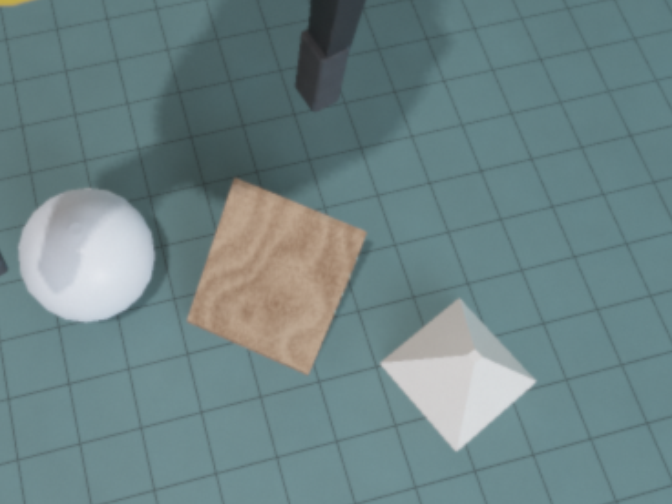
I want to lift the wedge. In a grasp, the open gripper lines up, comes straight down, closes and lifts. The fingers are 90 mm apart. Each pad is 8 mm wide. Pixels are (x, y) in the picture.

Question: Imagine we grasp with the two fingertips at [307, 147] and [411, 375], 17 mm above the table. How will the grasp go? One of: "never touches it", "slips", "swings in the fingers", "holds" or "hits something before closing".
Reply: slips
